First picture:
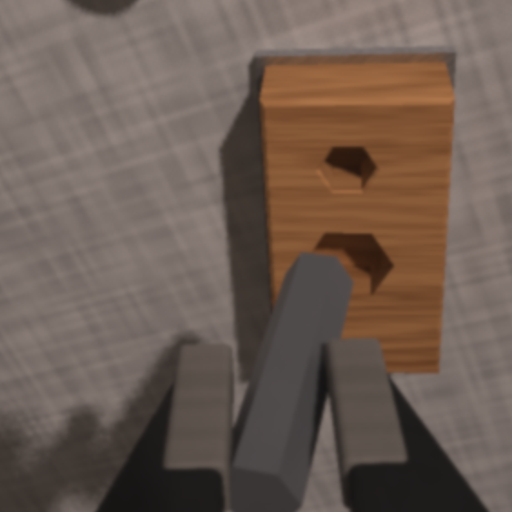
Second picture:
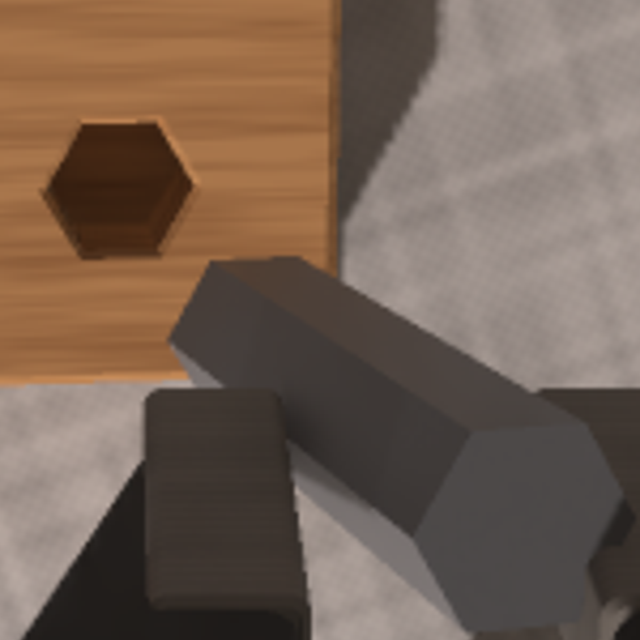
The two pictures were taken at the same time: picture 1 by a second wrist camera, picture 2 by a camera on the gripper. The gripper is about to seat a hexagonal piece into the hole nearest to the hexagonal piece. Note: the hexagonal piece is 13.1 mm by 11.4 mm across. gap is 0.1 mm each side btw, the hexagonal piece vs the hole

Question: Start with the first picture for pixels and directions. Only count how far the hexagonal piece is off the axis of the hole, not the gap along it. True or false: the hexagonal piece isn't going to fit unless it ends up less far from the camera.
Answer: False
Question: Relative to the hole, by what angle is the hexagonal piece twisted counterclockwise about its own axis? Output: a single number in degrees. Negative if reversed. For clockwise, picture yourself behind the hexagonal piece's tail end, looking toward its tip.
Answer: 0
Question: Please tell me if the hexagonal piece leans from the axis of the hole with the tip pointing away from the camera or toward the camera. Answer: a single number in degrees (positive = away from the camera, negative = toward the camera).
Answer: -2
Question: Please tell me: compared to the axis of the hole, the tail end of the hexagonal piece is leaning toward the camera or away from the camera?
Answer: Away
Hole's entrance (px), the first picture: (347, 170)
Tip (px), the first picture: (319, 277)
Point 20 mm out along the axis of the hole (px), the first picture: (348, 218)
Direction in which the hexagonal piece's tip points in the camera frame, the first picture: [0.27, -0.49, 0.83]
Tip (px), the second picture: (253, 334)
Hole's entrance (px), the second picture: (121, 188)
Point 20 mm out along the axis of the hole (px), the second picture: (142, 235)
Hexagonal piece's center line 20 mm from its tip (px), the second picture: (345, 400)
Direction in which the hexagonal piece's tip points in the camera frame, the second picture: [-0.26, -0.24, 0.94]
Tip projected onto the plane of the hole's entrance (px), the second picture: (185, 213)
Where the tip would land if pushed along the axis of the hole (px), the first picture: (322, 161)
